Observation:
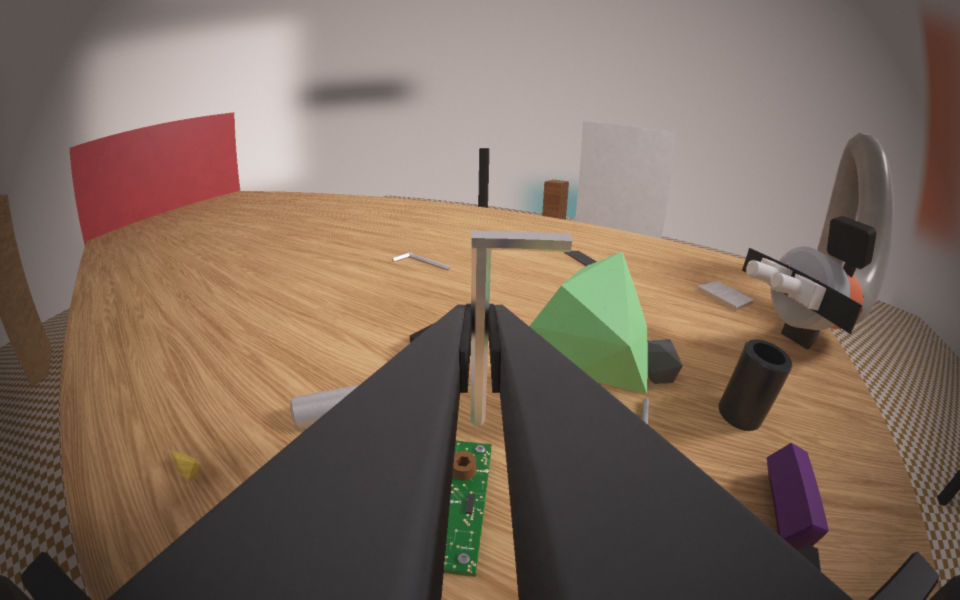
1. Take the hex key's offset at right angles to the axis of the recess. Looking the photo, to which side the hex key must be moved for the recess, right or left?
Left
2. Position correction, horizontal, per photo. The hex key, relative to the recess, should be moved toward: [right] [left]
Left
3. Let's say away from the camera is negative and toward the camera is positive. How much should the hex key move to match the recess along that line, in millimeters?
-3.7 mm
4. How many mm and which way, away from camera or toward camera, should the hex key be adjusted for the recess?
3.7 mm away from the camera.
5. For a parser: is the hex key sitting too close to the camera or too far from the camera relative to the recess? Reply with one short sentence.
It is too close to the camera.
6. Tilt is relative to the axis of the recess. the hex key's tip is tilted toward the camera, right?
no
